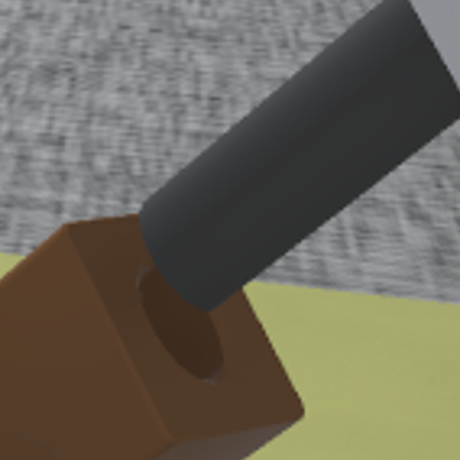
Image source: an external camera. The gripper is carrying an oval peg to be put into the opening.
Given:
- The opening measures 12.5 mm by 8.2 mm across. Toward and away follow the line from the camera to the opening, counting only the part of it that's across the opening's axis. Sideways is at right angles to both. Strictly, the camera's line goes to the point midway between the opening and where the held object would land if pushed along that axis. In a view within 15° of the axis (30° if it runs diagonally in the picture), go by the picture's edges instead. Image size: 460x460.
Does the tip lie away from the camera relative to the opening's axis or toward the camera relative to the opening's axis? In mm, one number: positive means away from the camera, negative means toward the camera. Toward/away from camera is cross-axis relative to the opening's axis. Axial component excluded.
-2.2
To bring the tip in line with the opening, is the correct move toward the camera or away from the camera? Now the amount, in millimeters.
away, 2.2 mm
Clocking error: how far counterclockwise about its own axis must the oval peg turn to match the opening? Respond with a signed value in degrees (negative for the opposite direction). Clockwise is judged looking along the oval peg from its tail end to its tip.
0.0
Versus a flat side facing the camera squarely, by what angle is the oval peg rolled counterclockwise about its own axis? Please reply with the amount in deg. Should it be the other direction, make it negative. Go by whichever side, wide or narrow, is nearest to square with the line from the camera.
-20.6
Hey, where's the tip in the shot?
[180, 253]
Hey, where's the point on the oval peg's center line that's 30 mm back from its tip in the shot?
[406, 70]
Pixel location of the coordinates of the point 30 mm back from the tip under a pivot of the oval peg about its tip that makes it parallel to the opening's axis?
[406, 70]
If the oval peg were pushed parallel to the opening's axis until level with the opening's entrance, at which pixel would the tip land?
[139, 287]
